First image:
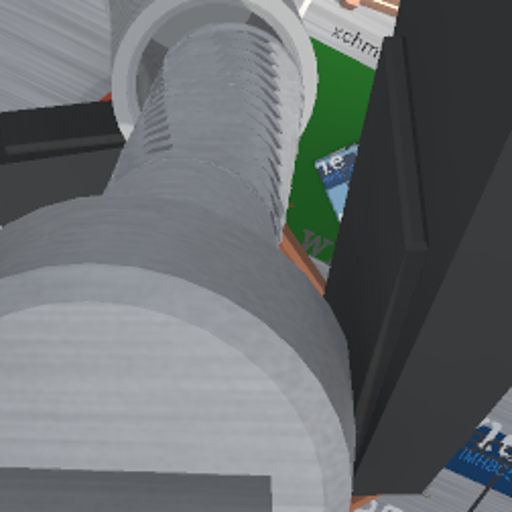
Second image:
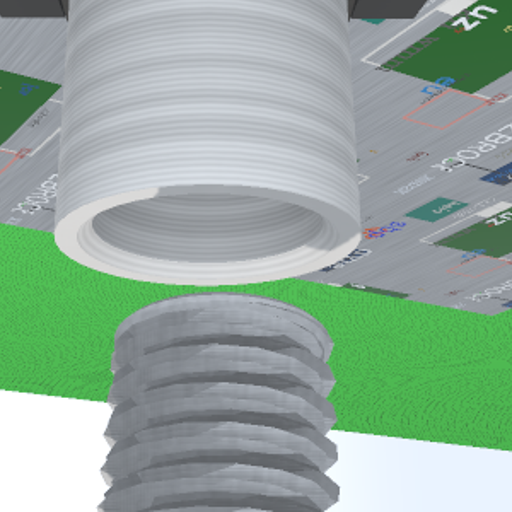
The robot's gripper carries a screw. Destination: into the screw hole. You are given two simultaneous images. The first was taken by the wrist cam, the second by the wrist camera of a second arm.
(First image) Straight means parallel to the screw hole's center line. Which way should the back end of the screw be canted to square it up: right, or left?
It should be canted right.
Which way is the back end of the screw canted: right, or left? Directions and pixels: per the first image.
It's canted left.
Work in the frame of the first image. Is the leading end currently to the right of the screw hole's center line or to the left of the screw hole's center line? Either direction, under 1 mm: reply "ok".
Right
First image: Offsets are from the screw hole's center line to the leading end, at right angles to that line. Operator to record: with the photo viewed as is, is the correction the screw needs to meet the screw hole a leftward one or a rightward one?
Leftward
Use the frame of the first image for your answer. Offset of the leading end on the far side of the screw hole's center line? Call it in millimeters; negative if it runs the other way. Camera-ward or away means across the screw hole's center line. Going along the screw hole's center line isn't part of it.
-1
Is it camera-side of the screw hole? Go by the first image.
Yes.
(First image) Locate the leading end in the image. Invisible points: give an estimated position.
[229, 96]
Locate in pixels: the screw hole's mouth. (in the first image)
[214, 87]
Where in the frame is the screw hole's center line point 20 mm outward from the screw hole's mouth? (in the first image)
[224, 136]
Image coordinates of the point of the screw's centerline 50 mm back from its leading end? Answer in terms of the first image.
[177, 264]
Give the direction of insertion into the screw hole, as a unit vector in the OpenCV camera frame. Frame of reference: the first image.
[0.01, -0.57, 0.82]
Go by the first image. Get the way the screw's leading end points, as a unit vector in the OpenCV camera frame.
[0.18, -0.59, 0.78]
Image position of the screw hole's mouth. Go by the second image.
[208, 240]
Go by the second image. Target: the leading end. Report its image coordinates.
[222, 338]
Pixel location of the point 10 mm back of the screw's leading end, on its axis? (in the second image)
[220, 449]
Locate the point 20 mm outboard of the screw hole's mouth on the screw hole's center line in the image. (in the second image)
[207, 470]
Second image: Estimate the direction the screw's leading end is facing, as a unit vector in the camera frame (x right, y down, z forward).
[0.01, -0.78, 0.62]
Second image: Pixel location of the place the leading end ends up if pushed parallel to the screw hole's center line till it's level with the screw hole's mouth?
[222, 246]
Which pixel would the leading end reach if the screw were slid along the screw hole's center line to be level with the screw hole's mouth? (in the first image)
[225, 76]
